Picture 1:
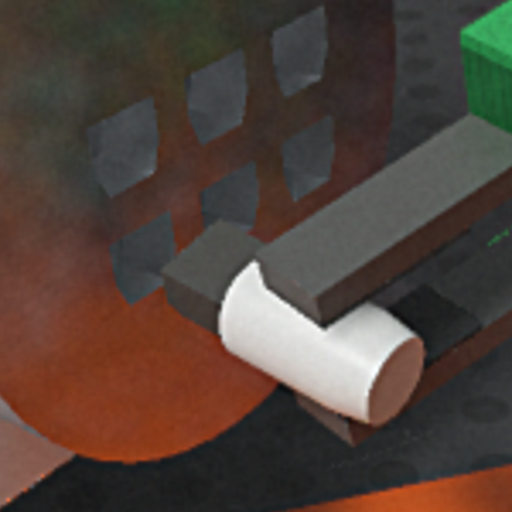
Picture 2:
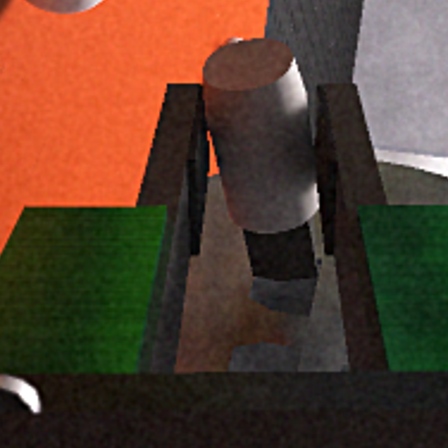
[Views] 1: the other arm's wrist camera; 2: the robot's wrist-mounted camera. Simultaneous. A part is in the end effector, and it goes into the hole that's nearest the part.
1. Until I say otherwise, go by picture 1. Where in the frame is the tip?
(194, 270)

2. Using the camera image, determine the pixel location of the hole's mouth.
(145, 260)

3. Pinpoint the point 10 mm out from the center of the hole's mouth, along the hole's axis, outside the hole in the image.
(197, 279)

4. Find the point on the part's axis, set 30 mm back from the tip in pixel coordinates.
(362, 363)

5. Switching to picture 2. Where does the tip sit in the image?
(285, 253)

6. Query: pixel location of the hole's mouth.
(285, 281)

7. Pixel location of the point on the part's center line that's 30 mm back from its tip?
(254, 97)

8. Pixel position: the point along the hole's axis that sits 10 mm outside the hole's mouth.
(286, 238)

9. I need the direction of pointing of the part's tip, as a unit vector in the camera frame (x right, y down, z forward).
[0.14, 0.80, 0.59]

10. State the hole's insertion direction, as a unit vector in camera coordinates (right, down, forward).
[-0.02, 0.78, 0.63]

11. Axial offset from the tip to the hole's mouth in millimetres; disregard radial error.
8.2 mm

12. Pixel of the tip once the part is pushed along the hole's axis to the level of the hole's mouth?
(284, 288)

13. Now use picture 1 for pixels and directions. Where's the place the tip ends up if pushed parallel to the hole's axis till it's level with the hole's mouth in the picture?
(152, 255)

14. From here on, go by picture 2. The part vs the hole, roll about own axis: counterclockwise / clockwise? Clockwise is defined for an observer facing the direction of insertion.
Counterclockwise

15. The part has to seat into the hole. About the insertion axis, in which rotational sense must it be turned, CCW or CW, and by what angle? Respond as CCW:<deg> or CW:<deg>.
CW:12

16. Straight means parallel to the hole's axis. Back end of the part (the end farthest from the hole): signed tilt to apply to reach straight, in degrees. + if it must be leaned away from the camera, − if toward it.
-2°

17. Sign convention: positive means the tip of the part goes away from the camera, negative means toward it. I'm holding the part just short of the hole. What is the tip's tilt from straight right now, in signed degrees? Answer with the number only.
-2

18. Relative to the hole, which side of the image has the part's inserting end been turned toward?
Right

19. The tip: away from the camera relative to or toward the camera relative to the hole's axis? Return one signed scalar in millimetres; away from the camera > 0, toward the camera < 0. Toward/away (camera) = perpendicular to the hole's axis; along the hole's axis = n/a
-1.4

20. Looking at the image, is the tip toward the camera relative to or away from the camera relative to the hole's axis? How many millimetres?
Toward, 1.4 mm

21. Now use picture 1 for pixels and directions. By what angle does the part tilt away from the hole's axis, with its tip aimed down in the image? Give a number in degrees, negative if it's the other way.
-8

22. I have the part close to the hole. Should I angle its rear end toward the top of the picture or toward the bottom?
Top
